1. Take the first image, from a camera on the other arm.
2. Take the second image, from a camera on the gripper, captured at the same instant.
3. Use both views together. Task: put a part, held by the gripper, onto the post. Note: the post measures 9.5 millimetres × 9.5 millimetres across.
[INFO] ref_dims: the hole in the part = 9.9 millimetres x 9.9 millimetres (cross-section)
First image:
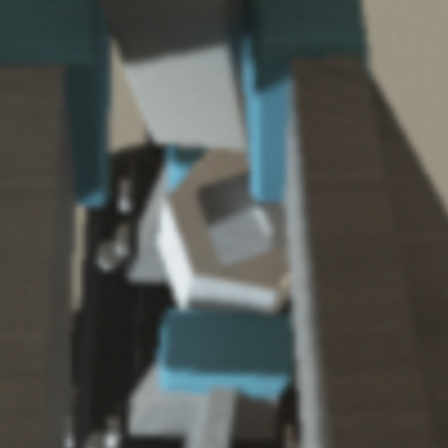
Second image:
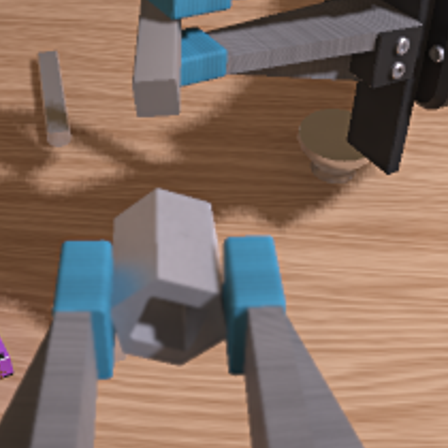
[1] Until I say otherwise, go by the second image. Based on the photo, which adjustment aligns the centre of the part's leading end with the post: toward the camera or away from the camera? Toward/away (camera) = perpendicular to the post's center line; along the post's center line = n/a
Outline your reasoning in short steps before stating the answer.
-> The second image: leading end at (167, 231), post at (156, 98)
The first image: leading end at (248, 214), post at (206, 98)
Let g be the gap along the axis, d the offset away from the second image's camera, and s the offset to the right in the second image
s ≈ 3.4 mm
In the second image it looks 23.6 mm out along the axis: 0.58 g + 0.82 d - 0.01 s = 23.6
In the first image it looks 1.2 mm across the axis (right is positive): 0.98 d - 0.21 s = 1.2
Solving: g = 38.0 mm, d = 2.0 mm
Answer: toward
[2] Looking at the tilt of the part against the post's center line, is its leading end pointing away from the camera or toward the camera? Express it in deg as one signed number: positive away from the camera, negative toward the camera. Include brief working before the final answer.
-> If it were straight, the part would be seen about 45° from end-on
It's seen about 38° from end-on
Its rear end leans 45 - 38 = 7° toward the camera, so its leading end points away from the camera
Answer: 7
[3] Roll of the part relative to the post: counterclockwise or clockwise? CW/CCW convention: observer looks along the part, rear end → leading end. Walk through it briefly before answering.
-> Across its leading end, its midline runs from (117, 218) to (215, 244)
Matched to the post, that would run from (116, 236) to (218, 226)
So it's rolled about 25° clockwise
Answer: clockwise
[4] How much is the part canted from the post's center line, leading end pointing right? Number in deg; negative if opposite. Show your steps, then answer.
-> Leading end at (167, 231)
20 mm back along its center line: (169, 307)
If it were straight, that would be at (163, 317)
The difference has a component of 4.7 px right
At about 6.21 px/mm, that's 4.7 / 6.21 = 0.8 mm
Its rear end leans asin(0.8 / 20) = 2° that way, so its leading end points left
Answer: -2
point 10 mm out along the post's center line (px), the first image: (213, 125)
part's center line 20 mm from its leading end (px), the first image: (236, 252)
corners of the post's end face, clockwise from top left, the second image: (131, 82), (175, 78), (180, 115), (137, 118)
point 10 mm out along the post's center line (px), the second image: (154, 126)
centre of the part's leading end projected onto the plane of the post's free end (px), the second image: (171, 107)
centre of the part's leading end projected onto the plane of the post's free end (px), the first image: (228, 131)
